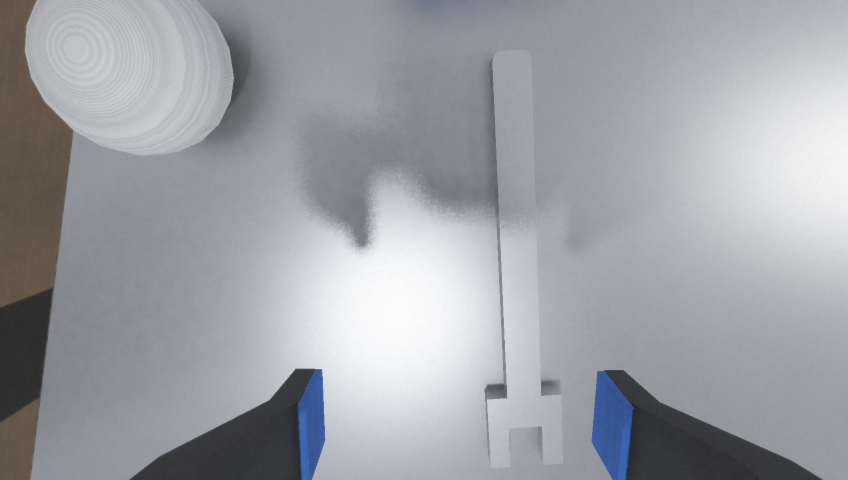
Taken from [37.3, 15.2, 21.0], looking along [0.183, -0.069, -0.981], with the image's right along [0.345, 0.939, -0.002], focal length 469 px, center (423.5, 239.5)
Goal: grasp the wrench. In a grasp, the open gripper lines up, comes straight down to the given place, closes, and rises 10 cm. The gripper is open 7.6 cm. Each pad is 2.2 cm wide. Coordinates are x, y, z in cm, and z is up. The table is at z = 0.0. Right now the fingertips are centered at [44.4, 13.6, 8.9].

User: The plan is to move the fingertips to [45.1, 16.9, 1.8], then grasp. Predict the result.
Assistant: The fingers miss it, and close on air.

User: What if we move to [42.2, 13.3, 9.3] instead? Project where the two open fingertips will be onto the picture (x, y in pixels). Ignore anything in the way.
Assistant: [279, 344] and [565, 346]

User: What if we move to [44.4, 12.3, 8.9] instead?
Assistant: [282, 419] and [549, 420]

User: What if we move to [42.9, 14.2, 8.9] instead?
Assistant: [325, 351] and [601, 353]

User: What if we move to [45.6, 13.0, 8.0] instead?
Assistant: [327, 430] and [575, 432]

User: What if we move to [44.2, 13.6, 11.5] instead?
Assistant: [296, 461] and [632, 463]

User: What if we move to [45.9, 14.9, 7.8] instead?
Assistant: [390, 412] and [636, 414]

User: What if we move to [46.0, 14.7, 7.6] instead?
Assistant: [384, 415] and [625, 416]

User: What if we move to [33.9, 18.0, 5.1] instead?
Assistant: [349, 9] and [591, 10]
